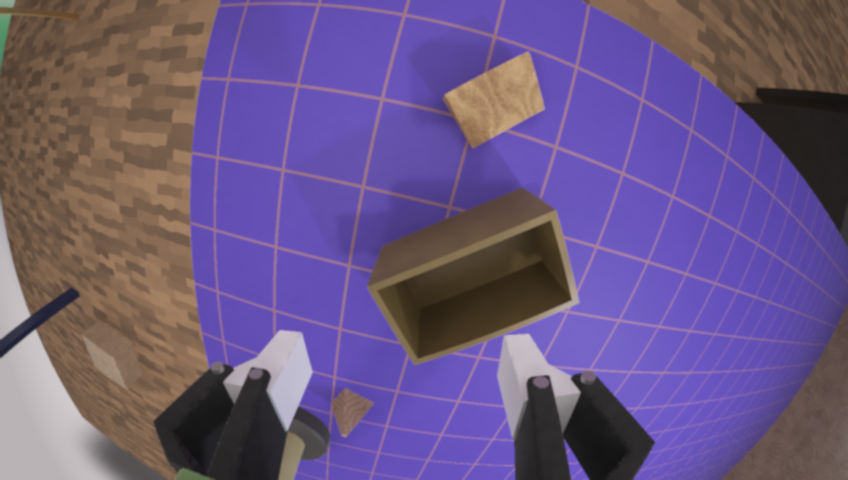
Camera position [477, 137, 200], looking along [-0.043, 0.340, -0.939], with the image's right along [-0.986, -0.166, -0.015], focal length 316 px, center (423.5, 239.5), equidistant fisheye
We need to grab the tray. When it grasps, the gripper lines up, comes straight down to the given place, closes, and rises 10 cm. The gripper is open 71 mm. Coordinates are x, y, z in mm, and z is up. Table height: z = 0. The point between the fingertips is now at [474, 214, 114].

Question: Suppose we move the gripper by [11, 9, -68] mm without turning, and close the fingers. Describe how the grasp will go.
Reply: It's held firmly, and lifts cleanly.
